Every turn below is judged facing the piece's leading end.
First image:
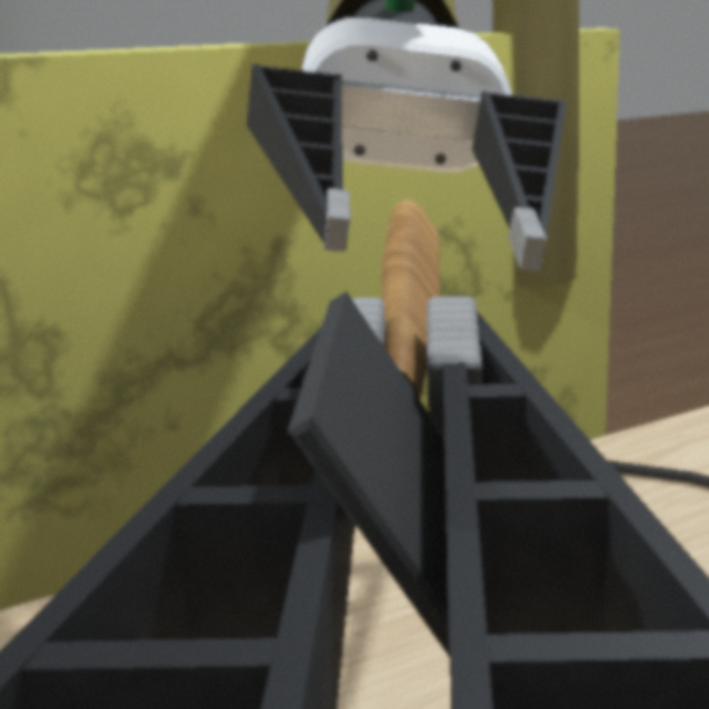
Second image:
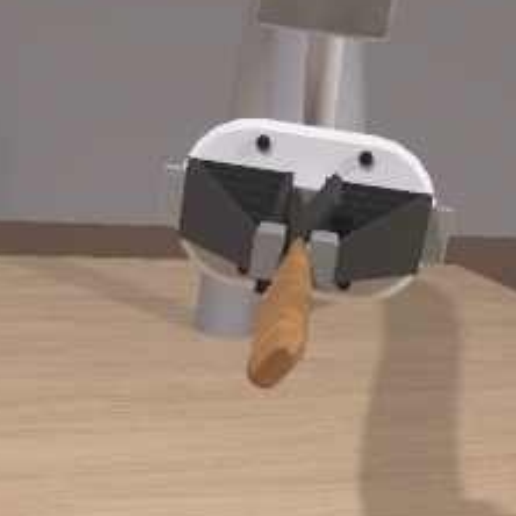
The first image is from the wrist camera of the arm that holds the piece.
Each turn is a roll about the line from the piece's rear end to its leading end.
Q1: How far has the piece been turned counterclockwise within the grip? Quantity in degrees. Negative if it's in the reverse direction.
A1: -32
